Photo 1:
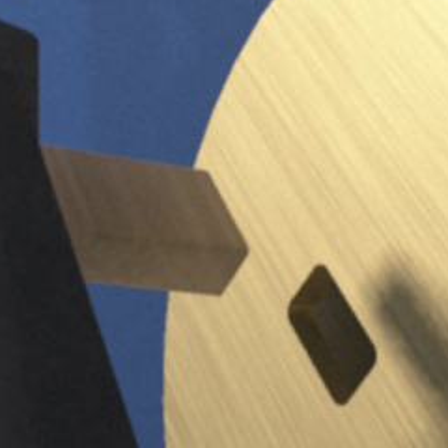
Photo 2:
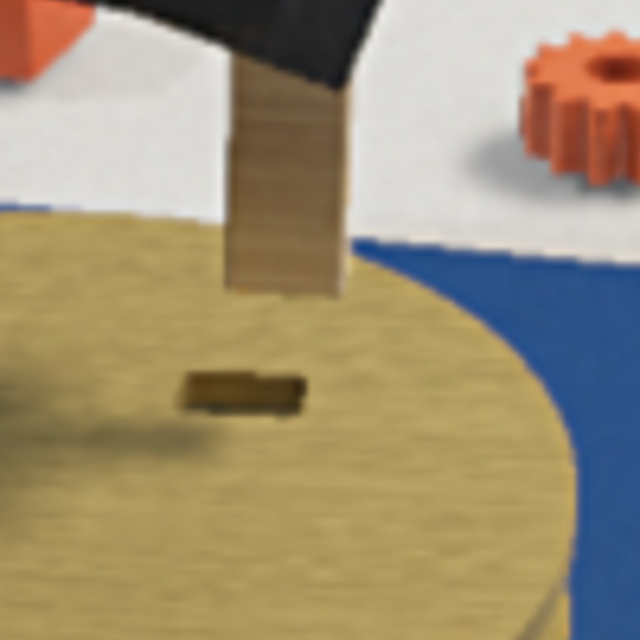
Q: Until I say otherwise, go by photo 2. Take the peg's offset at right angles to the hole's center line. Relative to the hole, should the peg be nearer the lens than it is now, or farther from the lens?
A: Farther
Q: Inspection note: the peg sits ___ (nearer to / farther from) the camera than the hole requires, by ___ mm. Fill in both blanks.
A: Nearer to, 6.4 mm
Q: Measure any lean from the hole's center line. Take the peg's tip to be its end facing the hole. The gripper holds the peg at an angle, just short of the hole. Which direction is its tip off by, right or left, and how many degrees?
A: Left, 2 degrees
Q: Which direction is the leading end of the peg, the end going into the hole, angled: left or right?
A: left
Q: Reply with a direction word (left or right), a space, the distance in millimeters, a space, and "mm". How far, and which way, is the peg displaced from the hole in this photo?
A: right 3.9 mm
